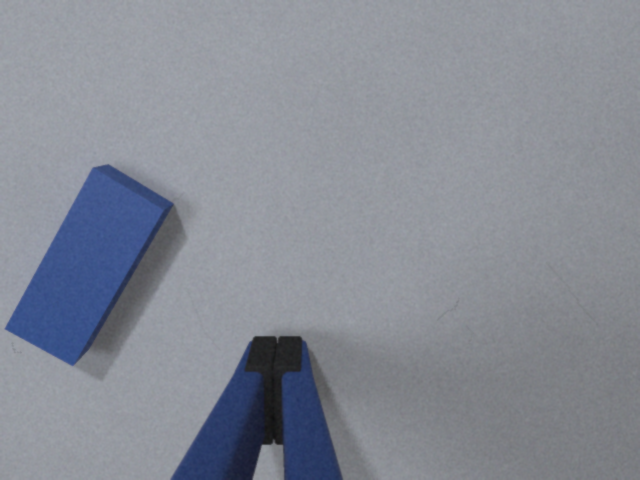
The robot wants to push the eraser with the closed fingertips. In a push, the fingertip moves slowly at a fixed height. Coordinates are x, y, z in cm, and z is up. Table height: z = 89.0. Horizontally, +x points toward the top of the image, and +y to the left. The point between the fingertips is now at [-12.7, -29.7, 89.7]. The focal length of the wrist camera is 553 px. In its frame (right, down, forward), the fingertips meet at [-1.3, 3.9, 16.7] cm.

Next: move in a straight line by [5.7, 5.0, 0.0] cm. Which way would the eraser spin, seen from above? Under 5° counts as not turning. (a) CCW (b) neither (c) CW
a

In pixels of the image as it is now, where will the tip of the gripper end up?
[95, 181]
